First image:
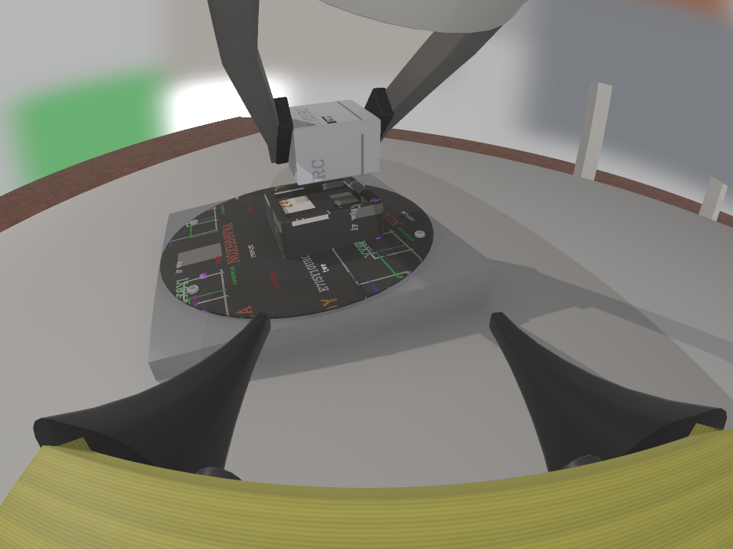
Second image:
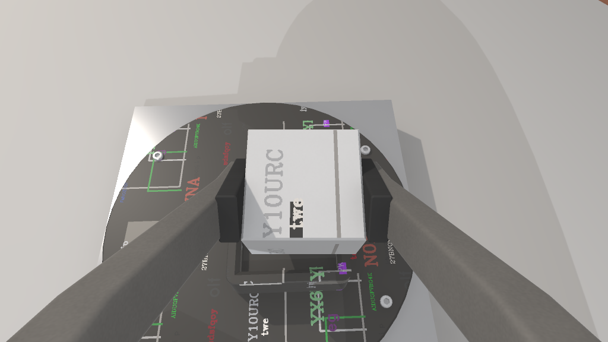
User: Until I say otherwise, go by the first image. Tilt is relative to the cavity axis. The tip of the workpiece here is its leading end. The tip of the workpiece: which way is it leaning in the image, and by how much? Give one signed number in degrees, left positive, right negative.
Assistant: 2°
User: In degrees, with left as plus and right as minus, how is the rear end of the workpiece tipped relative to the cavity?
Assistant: -2°
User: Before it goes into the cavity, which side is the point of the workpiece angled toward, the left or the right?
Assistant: It's angled toward the left.
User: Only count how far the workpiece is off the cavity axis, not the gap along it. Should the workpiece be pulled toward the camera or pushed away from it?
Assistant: pulled
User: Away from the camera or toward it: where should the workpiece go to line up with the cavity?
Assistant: Toward it
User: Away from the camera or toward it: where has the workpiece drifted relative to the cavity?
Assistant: Away from it
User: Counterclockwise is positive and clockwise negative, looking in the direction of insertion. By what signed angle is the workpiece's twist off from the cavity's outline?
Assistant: -2°
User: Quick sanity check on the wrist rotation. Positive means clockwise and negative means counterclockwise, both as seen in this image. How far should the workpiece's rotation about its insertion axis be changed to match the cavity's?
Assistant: -2°
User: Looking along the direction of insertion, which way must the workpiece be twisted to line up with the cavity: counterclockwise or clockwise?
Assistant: counterclockwise
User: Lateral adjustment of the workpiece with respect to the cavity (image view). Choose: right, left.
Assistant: Left
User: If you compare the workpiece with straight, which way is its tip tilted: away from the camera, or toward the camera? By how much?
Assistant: Away from the camera, 7 degrees
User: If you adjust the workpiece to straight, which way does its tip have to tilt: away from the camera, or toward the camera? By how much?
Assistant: Toward the camera, 7 degrees
